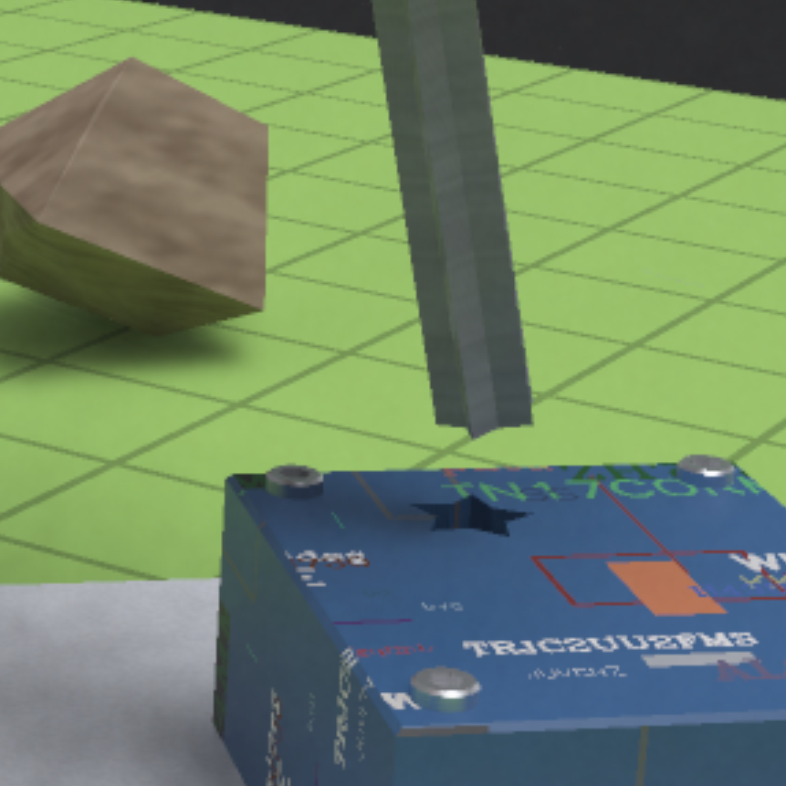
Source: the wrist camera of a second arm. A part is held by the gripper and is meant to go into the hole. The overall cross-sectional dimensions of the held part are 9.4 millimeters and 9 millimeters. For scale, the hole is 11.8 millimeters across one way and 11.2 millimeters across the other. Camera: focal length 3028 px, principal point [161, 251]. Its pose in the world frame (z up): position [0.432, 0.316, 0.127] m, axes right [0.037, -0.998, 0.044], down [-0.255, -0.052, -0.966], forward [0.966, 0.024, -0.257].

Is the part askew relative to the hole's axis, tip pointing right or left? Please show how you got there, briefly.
Tip at [489, 418]
30 mm back along its center line: [444, 108]
If it were straight, that would be at [513, 99]
The difference has a component of 68.3 px left
At about 11.26 px/mm, that's 68.3 / 11.26 = 6.1 mm
Its upper end leans asin(6.1 / 30) = 12° that way, so its tip points right
Answer: right

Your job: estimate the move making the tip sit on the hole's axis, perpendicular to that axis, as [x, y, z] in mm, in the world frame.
[3.6, 0.7, 0.0]

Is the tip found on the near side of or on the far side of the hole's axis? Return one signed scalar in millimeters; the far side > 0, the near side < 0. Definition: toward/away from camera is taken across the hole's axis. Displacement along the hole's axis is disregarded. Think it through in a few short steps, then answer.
Tip at [489, 418], hole at [471, 515]
Gap along the axis ≈ 10.8 mm
Pushed straight in, it lands at [481, 529]
Its miss has a component of 12.7 px to the near side
Scale that way ≈ 3.59 px/mm
Offset = 12.7 / 3.59 = 3.5 mm
Answer: -3.5

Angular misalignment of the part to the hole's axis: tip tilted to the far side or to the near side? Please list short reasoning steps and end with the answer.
If it were straight, the part would be seen about 72° from end-on
It's seen about 68° from end-on
Its upper end leans 72 - 68 = 4° to the near side, so its tip points to the far side
Answer: far side

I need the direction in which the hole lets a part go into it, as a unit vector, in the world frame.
[0.00, 0.00, -1.00]

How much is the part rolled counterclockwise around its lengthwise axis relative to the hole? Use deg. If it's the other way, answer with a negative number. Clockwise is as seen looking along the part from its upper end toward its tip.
19
